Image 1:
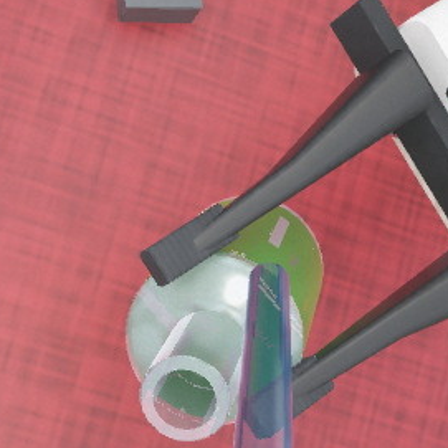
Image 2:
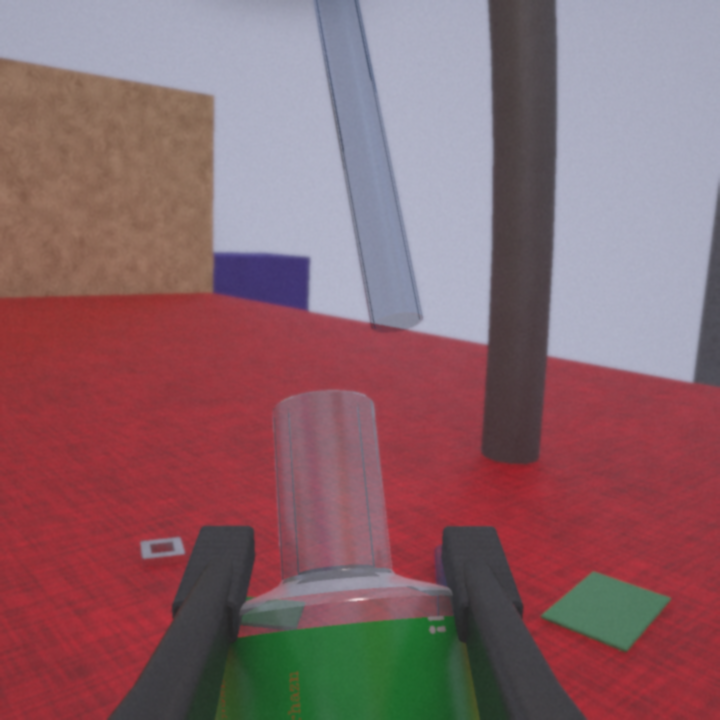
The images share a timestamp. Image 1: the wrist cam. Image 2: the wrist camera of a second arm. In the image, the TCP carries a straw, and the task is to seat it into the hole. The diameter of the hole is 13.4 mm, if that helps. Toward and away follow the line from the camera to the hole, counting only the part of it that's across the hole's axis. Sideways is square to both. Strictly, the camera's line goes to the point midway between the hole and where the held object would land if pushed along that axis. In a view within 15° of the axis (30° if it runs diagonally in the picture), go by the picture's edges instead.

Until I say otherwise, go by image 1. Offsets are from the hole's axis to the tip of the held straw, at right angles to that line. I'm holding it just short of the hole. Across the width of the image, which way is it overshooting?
To the right.

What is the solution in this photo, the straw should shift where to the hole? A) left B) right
A

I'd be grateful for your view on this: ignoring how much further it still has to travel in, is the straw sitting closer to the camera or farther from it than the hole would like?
closer

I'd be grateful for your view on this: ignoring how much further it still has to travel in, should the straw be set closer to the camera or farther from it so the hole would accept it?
farther

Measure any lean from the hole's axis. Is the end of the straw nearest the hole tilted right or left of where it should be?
left

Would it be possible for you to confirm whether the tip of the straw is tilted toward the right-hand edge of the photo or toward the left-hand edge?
It is tilted toward the left-hand edge.
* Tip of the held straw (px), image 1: (268,281)
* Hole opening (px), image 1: (184,399)
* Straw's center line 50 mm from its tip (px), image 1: (265,373)
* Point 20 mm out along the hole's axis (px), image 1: (165,439)
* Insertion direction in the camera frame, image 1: [0.13, -0.30, 0.95]
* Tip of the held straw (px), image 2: (397,322)
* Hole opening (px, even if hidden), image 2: (323,407)
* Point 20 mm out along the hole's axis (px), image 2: (315,314)
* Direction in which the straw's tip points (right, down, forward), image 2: [0.16, 0.94, -0.31]
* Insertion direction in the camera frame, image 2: [0.10, 0.92, -0.39]
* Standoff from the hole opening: 2.2 mm
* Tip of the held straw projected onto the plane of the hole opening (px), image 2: (398,335)
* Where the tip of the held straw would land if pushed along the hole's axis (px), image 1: (270,278)

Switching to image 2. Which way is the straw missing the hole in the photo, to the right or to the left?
It's missing it to the right.

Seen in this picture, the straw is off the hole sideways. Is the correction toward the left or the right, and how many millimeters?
Toward the left, 14.0 mm
